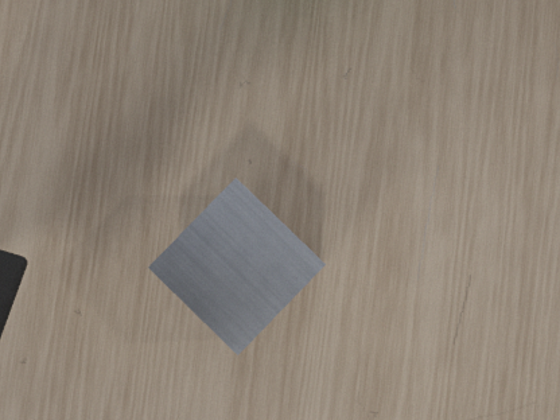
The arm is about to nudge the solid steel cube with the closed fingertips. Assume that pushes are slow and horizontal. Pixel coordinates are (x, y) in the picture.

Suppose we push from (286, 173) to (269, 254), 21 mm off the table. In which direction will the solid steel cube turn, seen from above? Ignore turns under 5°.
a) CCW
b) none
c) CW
c

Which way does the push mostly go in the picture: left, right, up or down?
down
